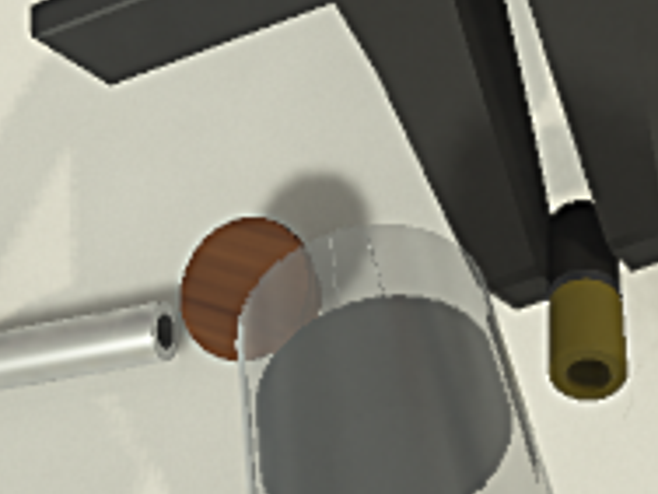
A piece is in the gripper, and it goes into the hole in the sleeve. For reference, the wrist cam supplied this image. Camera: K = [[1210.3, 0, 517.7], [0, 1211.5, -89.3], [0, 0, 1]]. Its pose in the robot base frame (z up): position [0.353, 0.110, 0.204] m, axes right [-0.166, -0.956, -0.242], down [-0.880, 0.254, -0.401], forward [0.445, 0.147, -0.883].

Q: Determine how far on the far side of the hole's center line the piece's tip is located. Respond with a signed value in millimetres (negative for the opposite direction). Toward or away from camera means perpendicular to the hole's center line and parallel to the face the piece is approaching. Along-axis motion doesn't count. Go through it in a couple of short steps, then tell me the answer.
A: Tip at [349, 240], hole at [588, 375]
Gap along the axis ≈ 0.6 mm
Pushed straight in, it lands at [350, 235]
Its miss has a component of 124.3 px closer to the camera
Scale that way ≈ 7.47 px/mm
Offset = 124.3 / 7.47 = 16.6 mm
Answer: -16.6
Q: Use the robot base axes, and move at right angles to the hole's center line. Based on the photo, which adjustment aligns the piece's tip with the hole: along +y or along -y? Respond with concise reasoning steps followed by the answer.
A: Move right ≈ 24.7 mm, along [-0.22, -0.93, -0.28]
Move farther from the camera ≈ 16.6 mm, along [-0.57, 0.36, -0.74]
y: 24.7 × -0.93 + 16.6 × 0.36 = -17.0 mm
Answer: -y
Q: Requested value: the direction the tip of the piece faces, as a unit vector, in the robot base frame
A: [0.80, 0.26, -0.54]
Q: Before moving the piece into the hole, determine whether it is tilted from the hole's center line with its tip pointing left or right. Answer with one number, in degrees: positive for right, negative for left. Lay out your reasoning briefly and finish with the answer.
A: Tip at [349, 240]
20 mm back along its center line: [380, 400]
If it were straight, that would be at [314, 410]
The difference has a component of 64.7 px right
At about 12.28 px/mm, that's 64.7 / 12.28 = 5.3 mm
Its tail end leans asin(5.3 / 20) = 15° that way, so its tip points left
Answer: -15
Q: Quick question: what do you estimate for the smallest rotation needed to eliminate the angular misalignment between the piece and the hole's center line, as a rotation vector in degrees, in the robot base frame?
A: [-9, 3, -12]
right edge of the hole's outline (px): [611, 377]
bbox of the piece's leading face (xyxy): [331, 225, 367, 254]
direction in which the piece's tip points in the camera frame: [-0.25, -0.42, 0.87]
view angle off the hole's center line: 48°
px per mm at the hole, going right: 9.7
